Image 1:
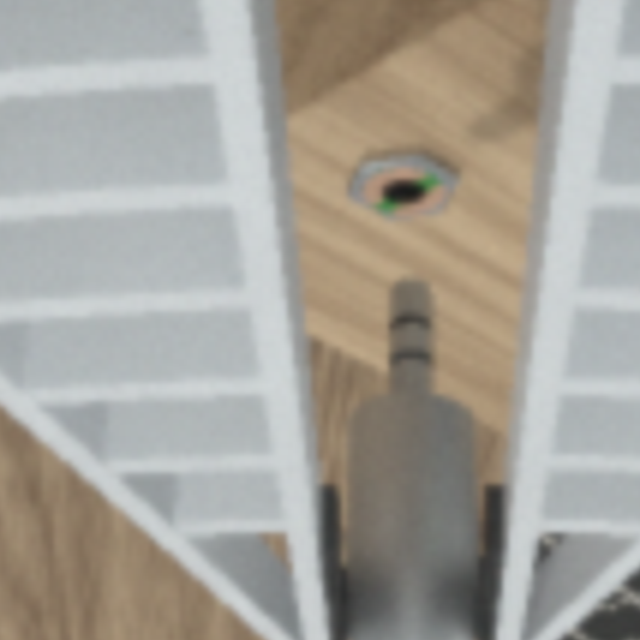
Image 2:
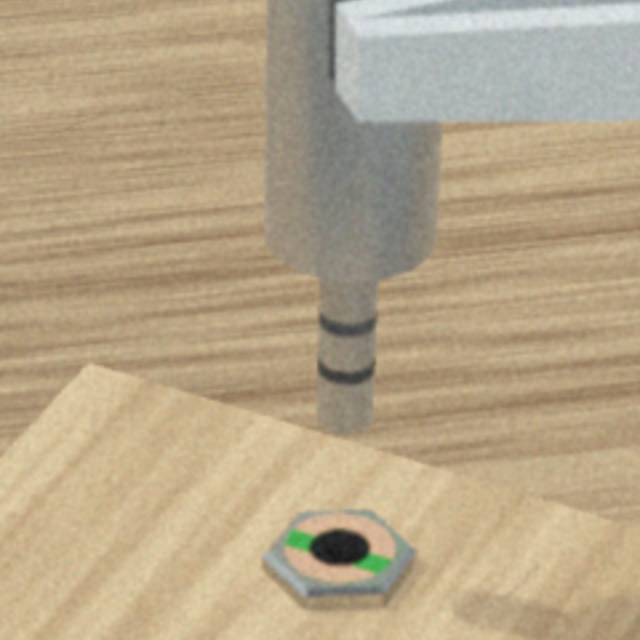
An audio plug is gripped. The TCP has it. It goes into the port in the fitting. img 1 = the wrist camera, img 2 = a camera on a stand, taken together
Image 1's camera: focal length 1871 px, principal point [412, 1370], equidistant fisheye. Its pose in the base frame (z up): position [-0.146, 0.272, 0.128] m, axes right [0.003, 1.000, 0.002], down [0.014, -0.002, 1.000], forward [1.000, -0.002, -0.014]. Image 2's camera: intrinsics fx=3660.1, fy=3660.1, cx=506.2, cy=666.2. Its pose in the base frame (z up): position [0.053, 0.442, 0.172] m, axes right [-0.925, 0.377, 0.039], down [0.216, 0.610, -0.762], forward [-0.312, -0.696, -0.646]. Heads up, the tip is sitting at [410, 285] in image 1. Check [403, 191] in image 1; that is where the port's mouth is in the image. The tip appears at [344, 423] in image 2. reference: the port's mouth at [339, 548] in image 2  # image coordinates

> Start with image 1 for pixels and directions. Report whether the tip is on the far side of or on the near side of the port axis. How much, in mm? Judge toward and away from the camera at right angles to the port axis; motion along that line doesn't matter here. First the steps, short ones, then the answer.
Image 1: tip at [410, 285], port at [403, 191]
Image 2: tip at [344, 423], port at [339, 548]
Let g be the gap along the axis, d the offset away from image 1's camera, and s the offset to the right in image 1
s ≈ 0.6 mm
In image 1 it looks 8.2 mm out along the axis: 0.8 g + 0.6 d = 8.2
In image 2 it looks 0.2 mm across the axis (right is positive): -0.94 d + 0.35 s = 0.2
Solving: g = 10.2 mm, d = 0.0 mm
Answer: 0.0 mm
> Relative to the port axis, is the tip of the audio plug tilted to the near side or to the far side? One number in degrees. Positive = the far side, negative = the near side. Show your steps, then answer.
If it were straight, the audio plug would be seen about 56° from end-on
It's seen about 55° from end-on
Its tail end leans 56 - 55 = 1° to the near side, so its tip points to the far side
Answer: +1
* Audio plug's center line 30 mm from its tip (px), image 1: [412, 597]
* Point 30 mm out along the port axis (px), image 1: [403, 485]
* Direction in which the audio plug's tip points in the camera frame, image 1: [0.00, -1.00, 0.03]
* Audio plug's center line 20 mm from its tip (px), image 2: [353, 146]
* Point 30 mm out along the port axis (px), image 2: [344, 145]
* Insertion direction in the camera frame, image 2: [-0.04, 0.76, 0.65]
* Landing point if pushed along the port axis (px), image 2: [342, 553]
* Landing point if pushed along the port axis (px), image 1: [410, 191]
